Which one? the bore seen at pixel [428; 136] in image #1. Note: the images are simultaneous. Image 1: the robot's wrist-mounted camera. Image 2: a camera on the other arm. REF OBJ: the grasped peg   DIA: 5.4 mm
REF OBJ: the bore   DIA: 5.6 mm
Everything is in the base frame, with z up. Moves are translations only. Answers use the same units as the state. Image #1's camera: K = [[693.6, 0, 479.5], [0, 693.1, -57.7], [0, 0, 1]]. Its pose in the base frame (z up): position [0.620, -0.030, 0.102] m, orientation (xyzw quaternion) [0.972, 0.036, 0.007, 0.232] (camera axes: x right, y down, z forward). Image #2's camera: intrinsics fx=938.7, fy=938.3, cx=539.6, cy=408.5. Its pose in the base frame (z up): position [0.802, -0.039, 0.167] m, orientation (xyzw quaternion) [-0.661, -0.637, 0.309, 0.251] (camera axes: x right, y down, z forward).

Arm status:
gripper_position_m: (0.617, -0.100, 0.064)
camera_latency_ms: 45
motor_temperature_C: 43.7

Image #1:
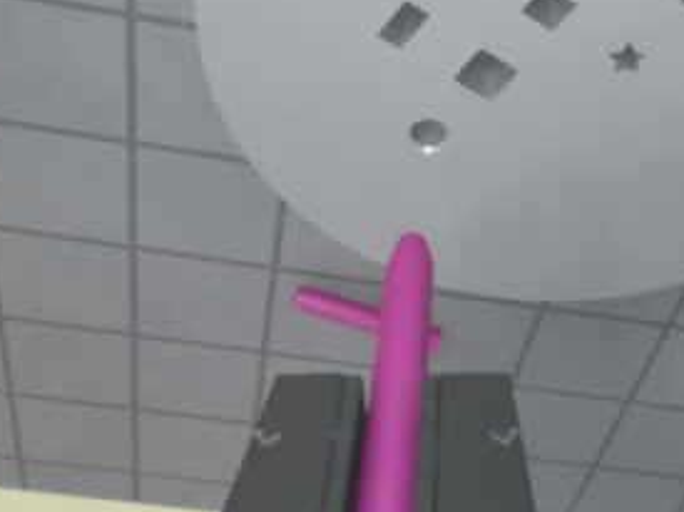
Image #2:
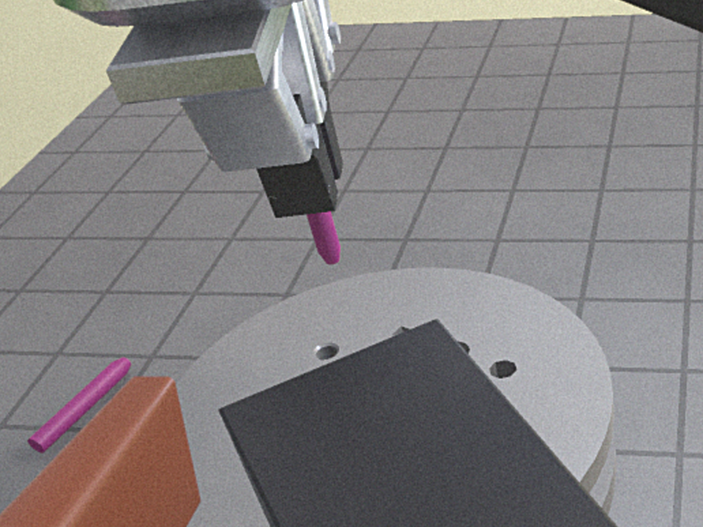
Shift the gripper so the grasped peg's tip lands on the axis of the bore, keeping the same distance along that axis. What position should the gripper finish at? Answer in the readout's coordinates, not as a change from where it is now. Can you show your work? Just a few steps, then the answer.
Now at (0.617, -0.100, 0.064)
Move by (0.000, -0.008, 0.000)
x: 0.617 + 0.000 = 0.617
y: -0.100 - 0.008 = -0.108
z: 0.064 + 0.000 = 0.064
So: (0.617, -0.108, 0.064)
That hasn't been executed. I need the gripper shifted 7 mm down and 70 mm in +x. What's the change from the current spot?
(0.070, 0.000, -0.007)
